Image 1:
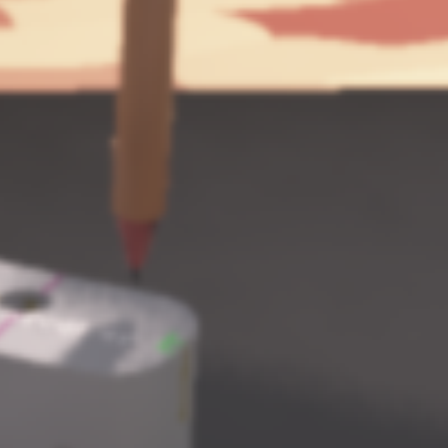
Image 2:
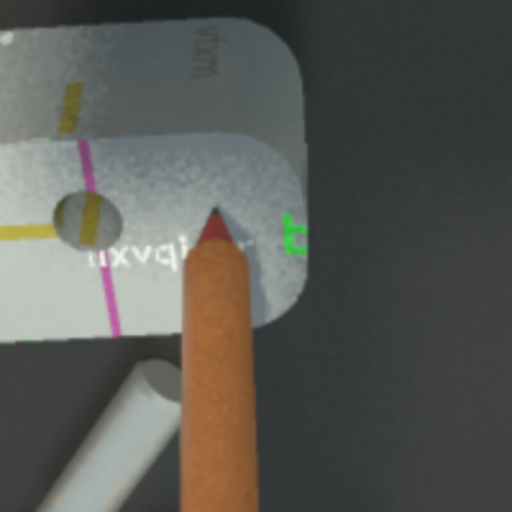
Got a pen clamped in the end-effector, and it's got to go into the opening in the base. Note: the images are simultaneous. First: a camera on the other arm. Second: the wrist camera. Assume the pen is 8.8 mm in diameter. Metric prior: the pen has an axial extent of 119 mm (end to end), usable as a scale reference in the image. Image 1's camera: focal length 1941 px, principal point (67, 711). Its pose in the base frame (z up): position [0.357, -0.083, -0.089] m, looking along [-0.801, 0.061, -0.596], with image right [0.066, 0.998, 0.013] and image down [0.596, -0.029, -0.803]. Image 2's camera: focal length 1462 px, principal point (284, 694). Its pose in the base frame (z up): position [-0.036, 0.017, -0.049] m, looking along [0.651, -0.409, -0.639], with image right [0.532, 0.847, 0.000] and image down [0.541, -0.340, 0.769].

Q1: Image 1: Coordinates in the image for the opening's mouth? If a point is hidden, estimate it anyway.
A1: (24, 301)
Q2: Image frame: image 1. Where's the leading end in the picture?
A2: (134, 282)
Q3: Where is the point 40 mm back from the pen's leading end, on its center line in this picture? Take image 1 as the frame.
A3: (147, 47)
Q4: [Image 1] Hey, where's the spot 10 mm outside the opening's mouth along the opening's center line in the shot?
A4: (24, 246)
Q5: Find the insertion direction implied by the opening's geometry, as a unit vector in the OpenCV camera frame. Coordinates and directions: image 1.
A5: [-0.01, 0.80, 0.60]
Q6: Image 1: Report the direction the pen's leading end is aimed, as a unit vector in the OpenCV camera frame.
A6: [-0.03, 0.77, 0.63]
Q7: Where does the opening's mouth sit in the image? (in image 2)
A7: (87, 222)
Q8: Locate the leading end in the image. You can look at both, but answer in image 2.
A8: (215, 209)
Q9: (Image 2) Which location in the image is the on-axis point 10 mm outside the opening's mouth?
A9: (81, 263)
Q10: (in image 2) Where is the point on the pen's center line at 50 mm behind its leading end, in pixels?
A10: (218, 464)
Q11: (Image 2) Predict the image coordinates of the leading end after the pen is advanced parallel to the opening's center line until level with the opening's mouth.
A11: (216, 187)
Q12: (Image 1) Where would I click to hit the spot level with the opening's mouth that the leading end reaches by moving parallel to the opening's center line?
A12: (133, 312)
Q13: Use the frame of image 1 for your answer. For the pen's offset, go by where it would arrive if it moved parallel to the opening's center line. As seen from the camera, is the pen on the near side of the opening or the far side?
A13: near
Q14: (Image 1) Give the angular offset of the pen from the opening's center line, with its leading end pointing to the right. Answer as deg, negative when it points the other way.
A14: -1
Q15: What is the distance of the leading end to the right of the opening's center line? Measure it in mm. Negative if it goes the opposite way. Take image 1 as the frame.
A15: 19
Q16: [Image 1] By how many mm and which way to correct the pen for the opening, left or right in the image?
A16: 19 mm left
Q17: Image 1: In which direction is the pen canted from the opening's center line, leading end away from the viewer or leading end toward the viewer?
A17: away
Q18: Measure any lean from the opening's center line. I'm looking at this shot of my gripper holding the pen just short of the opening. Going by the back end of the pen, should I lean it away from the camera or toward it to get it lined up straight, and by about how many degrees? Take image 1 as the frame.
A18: Away from the camera, 3°
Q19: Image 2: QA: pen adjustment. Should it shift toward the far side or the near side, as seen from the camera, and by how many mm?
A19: Far side, 8 mm
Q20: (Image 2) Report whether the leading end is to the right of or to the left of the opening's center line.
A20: right
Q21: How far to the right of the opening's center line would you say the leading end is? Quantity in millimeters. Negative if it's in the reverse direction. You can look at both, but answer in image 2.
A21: 17
